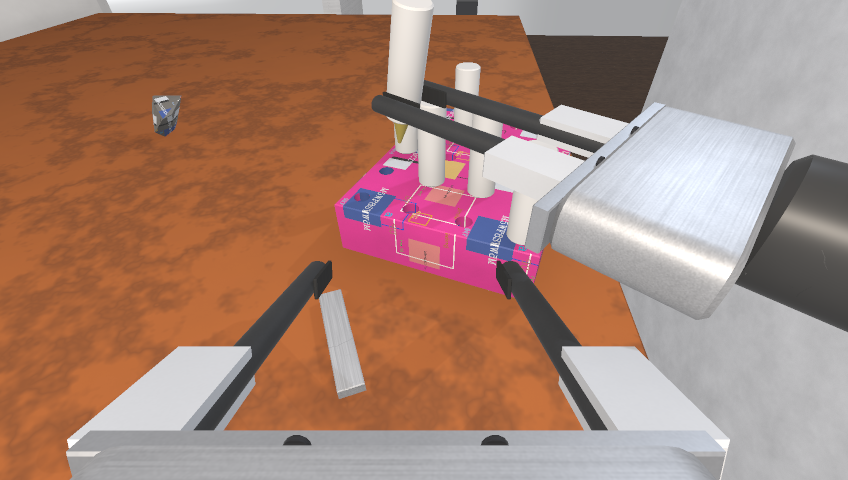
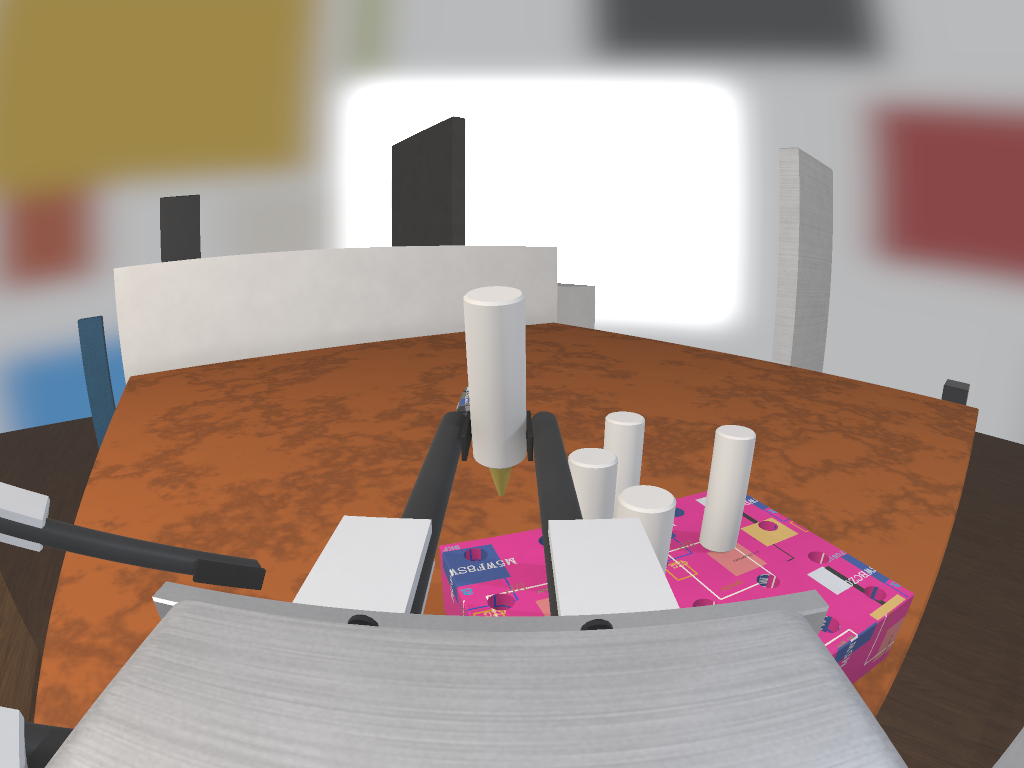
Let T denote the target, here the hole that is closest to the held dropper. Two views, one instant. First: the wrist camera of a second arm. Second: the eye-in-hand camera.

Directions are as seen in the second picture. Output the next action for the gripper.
Tilt the held dropper's tail end 12 deg further from the camera, pivoting on its tip. Move the held dropper 0.6 mm to the left and 7.9 mm nearer to the camera. Then push it straight in.
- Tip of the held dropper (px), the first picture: (399, 142)
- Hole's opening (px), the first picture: (410, 208)
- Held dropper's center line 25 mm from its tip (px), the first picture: (402, 107)
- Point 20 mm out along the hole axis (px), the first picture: (409, 184)
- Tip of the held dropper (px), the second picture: (501, 494)
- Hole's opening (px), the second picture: (501, 601)
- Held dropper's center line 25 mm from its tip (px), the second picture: (499, 441)
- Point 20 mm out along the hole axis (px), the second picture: (500, 564)
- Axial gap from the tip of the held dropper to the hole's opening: 48.5 mm
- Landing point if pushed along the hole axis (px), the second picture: (502, 590)
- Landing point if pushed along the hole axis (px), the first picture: (403, 204)
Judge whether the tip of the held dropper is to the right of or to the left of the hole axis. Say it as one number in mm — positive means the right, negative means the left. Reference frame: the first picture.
-5.2
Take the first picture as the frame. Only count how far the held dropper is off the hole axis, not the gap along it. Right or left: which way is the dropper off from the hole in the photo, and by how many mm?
Left, 5.2 mm
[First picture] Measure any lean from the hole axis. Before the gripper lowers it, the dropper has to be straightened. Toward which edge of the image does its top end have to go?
Left
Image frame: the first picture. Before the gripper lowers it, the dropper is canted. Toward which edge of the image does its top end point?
Right
